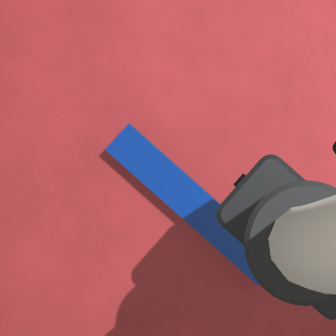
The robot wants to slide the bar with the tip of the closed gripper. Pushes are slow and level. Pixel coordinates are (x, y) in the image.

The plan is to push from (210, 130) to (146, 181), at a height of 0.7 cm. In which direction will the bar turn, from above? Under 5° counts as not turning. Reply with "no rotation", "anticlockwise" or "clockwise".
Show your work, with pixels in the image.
In the image, it goes mostly left.
The center of mass is at (193, 204).
The push's line passes above the center of mass.
Pushing left, above the center of mass, turns it counterclockwise.
Answer: anticlockwise
